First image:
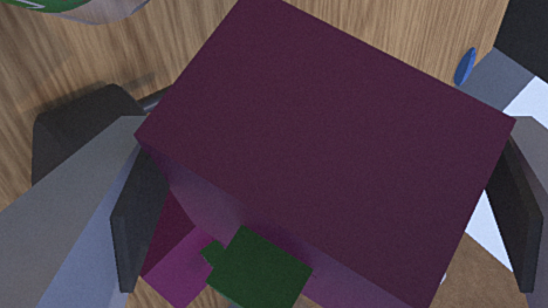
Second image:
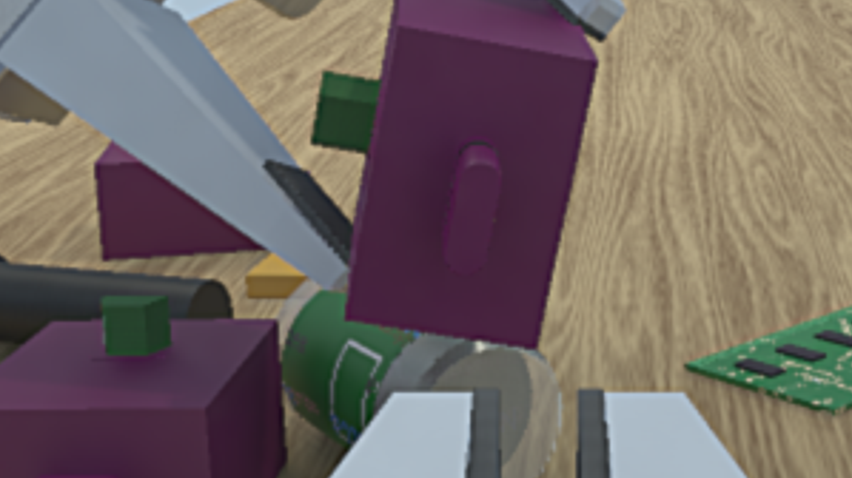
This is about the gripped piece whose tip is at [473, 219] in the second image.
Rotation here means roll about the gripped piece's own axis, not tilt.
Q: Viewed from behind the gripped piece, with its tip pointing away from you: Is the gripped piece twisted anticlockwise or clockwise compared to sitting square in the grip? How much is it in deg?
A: clockwise, 31 degrees
